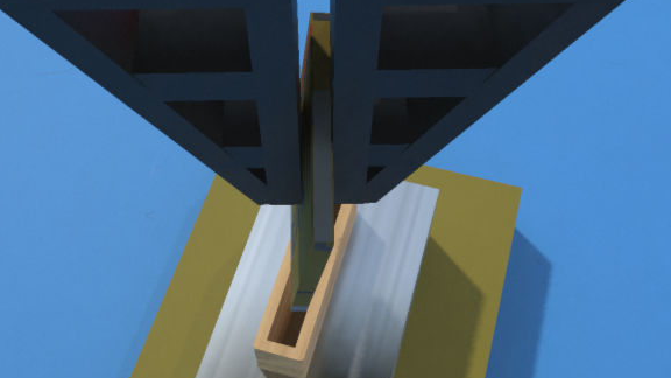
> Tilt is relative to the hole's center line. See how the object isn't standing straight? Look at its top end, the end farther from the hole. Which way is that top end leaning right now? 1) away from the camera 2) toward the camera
2

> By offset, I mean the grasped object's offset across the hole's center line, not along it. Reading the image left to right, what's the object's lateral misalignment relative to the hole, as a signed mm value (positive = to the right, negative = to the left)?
-1 mm

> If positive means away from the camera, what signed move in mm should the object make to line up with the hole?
-1 mm

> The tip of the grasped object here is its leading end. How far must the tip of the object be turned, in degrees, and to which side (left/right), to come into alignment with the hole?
5 degrees, right

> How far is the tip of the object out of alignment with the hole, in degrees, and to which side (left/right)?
5 degrees, left

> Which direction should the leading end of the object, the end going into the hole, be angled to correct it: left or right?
right

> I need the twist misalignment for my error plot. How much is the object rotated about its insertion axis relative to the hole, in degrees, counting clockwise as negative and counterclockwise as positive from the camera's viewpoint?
17°

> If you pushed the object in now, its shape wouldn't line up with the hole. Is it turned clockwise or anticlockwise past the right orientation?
It's turned anticlockwise past it.

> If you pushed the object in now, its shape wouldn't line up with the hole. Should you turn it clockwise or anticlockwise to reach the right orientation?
Turn it clockwise.
